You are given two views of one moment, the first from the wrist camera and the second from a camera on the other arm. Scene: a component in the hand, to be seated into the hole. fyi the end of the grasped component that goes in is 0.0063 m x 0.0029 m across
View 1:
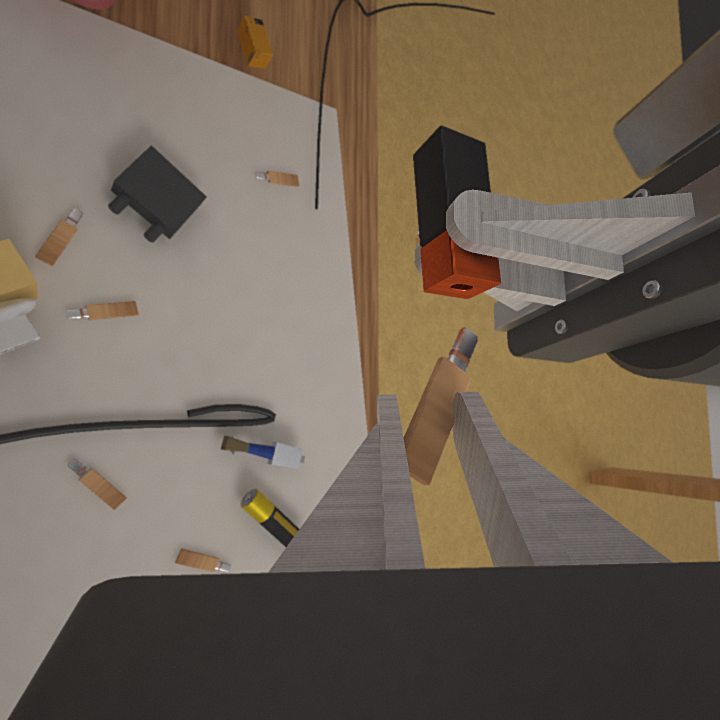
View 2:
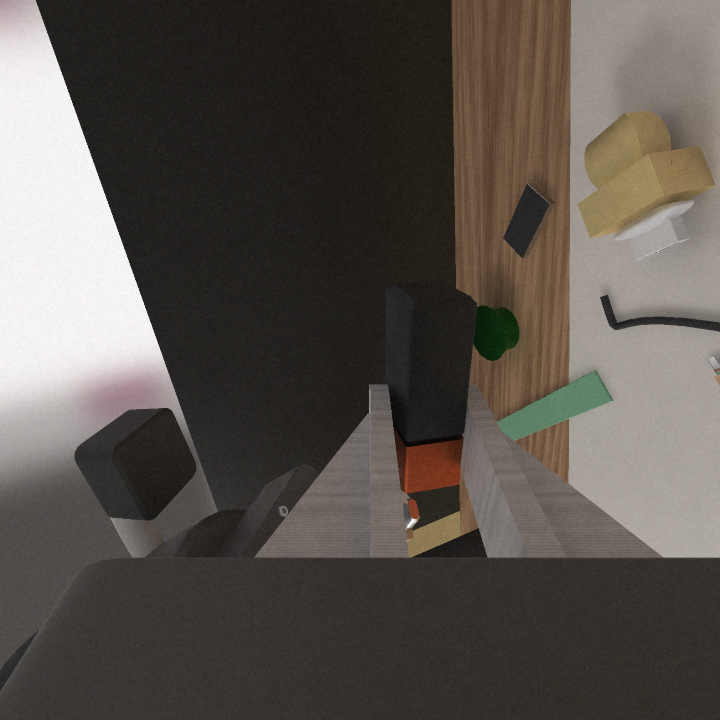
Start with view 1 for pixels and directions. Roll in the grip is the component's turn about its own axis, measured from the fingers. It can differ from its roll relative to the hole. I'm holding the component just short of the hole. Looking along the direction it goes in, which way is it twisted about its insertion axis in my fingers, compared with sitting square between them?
Clockwise
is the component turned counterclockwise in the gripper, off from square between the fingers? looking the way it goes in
no
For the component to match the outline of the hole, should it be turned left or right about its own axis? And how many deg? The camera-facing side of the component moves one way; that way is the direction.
2° right
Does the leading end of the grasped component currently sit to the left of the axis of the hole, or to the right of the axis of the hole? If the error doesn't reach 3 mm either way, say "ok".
ok
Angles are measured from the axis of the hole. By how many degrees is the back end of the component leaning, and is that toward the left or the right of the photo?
22°, toward the left.
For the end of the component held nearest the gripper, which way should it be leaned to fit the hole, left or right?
right
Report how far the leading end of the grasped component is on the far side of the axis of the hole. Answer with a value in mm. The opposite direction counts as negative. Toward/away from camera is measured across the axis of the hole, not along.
-1
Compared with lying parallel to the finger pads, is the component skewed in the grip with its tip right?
Yes
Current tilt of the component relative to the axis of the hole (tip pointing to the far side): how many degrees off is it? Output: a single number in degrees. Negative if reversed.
24
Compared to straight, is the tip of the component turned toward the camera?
No
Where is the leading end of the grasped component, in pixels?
x=469, y=333
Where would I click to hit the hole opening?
x=461, y=287
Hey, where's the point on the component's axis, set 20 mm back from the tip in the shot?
x=444, y=393
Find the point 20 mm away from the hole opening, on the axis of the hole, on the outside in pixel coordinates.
x=468, y=356
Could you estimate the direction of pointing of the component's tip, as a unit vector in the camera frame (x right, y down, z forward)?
[0.43, -0.81, 0.40]
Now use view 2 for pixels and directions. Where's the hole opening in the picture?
x=420, y=466
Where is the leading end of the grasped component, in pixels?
x=413, y=508
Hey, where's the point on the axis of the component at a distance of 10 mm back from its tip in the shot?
x=406, y=518
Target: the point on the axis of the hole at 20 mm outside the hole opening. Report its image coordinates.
x=417, y=525
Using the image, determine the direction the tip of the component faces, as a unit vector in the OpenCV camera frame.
[0.10, -0.56, -0.83]
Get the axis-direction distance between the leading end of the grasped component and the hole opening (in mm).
14
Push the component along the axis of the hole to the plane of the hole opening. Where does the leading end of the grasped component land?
x=415, y=467
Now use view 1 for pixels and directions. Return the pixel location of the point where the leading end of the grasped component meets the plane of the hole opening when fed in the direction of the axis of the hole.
x=464, y=286
